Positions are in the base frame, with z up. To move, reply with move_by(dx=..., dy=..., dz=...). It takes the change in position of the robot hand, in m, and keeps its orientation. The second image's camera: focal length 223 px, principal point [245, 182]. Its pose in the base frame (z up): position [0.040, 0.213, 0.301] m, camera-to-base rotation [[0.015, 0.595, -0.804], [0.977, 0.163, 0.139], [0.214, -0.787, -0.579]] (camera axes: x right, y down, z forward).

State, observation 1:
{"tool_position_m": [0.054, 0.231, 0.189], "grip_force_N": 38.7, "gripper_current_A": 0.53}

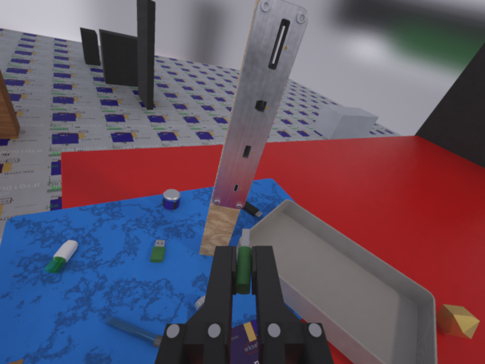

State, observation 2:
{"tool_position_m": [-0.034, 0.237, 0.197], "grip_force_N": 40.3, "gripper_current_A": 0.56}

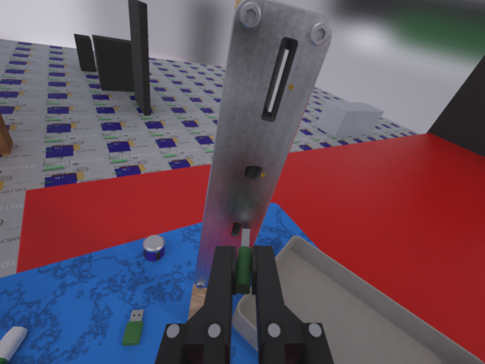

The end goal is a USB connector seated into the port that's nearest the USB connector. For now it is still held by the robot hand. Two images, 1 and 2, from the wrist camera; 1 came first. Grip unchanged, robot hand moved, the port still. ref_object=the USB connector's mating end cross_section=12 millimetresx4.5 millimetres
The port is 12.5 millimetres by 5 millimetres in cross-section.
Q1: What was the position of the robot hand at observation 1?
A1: [0.054, 0.231, 0.189]
